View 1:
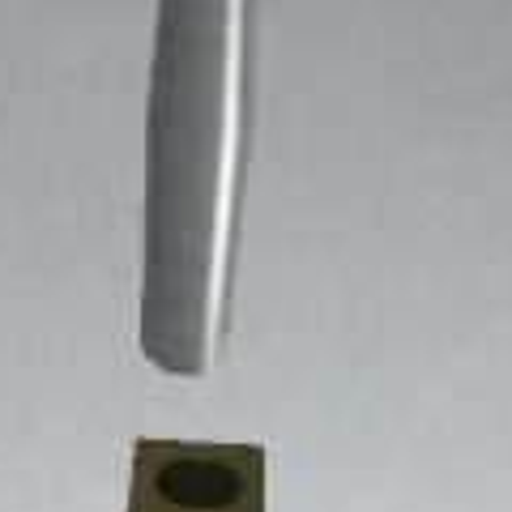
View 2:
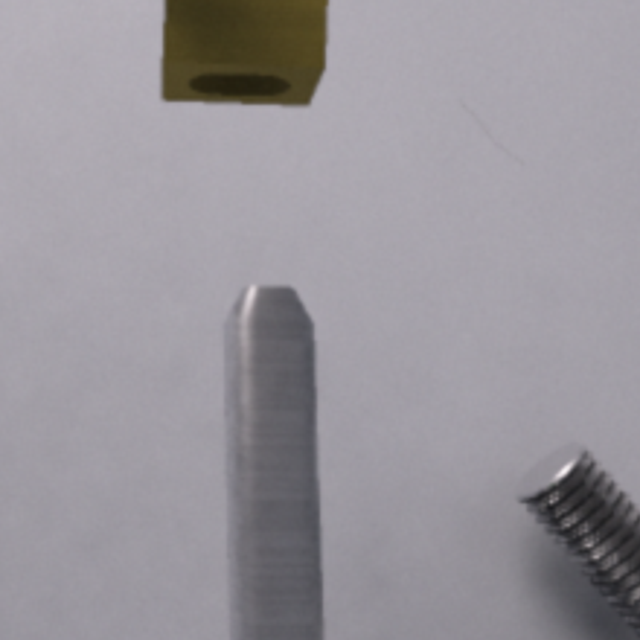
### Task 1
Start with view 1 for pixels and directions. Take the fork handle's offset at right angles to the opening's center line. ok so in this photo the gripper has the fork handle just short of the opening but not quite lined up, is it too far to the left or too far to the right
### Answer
too far to the left
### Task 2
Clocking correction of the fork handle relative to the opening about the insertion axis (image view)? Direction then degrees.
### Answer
CCW 8 deg
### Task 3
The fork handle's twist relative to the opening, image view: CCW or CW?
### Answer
CW
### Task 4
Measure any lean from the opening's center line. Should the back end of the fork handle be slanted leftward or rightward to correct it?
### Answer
It should be slanted rightward.
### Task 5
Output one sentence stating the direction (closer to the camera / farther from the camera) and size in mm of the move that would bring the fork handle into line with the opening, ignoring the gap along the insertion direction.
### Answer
Move it 2.7 mm closer to the camera.
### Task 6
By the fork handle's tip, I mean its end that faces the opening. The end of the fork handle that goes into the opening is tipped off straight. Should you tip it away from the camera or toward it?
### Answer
toward
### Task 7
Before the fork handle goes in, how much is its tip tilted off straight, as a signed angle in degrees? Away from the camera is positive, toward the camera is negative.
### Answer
+6°
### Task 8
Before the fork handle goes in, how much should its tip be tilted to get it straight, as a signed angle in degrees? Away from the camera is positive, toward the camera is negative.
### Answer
-6°
